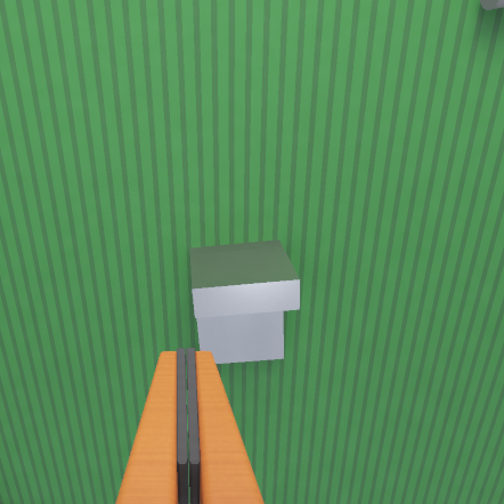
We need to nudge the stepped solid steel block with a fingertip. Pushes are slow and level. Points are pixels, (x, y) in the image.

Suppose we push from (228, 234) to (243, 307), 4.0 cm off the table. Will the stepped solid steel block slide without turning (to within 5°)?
Yes.
